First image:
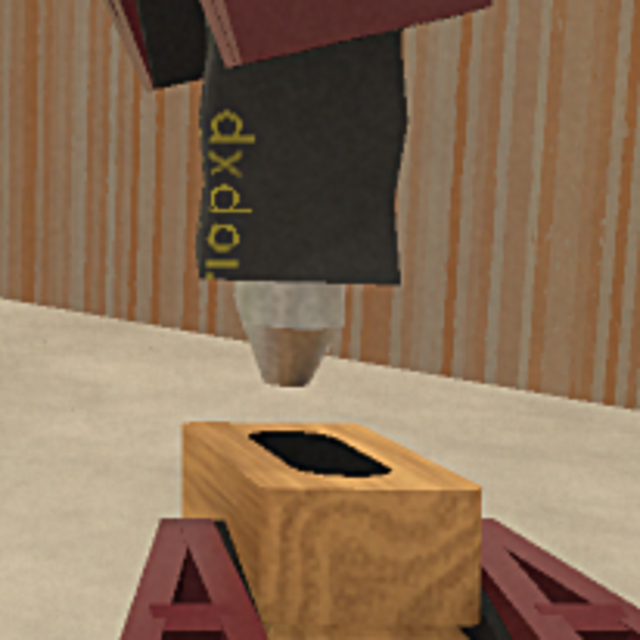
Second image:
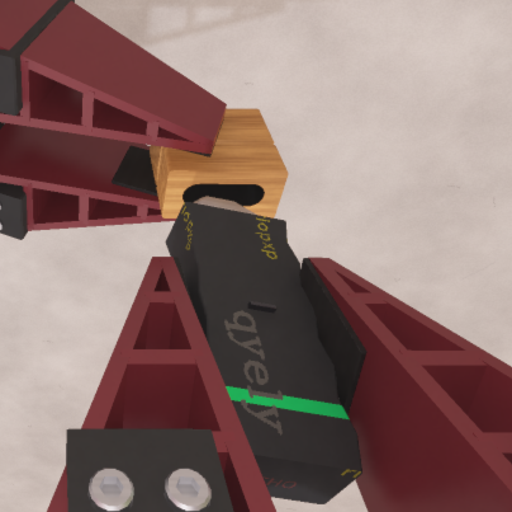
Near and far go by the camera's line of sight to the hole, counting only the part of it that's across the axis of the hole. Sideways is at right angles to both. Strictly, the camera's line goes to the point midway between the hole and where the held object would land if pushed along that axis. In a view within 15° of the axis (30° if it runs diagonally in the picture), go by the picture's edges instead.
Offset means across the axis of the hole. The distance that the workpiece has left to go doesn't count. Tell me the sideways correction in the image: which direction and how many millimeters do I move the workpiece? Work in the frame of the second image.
Right, 1.8 mm

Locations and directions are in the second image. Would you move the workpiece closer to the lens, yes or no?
No

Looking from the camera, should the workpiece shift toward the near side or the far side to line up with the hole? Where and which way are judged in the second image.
Far side

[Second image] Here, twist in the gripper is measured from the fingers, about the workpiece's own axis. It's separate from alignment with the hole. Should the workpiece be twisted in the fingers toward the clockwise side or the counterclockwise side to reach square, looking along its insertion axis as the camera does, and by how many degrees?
the counterclockwise side, 11 degrees

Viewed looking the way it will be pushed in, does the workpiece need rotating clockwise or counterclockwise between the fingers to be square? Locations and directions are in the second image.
counterclockwise

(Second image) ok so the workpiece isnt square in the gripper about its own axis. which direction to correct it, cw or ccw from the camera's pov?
ccw

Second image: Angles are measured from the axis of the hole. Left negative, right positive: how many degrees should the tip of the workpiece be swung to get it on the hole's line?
-3°

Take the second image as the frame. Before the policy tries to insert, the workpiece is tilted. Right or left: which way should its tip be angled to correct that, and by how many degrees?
Left, 3 degrees

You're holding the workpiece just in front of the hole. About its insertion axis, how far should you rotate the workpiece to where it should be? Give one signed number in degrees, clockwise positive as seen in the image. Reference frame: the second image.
-11°
